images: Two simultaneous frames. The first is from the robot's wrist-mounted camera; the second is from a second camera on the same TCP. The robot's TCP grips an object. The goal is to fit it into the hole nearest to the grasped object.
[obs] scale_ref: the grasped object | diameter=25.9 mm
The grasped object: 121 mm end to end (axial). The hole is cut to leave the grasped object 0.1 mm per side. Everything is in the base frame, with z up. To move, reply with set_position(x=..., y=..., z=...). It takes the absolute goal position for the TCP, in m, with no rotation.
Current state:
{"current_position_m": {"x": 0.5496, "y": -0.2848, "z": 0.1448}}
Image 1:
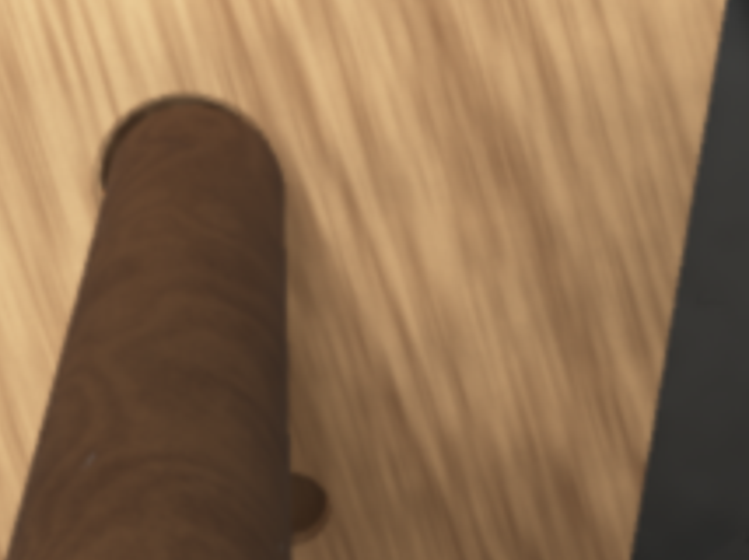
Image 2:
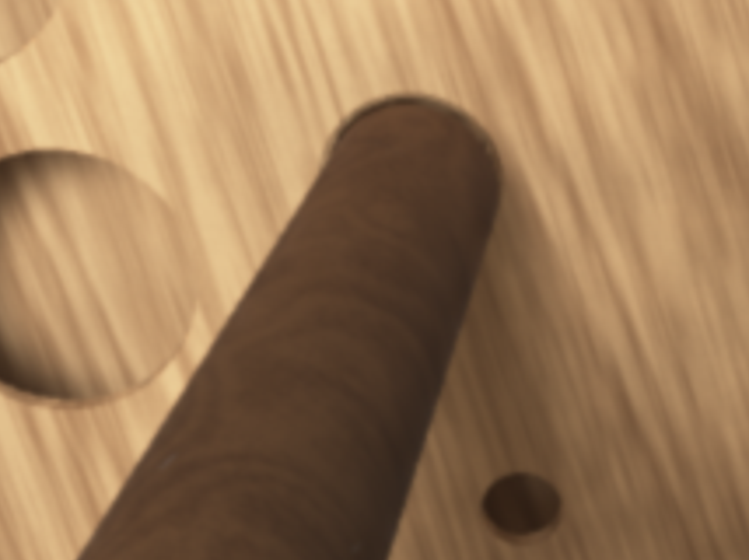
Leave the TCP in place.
set_position(x=0.5496, y=-0.2848, z=0.1448)
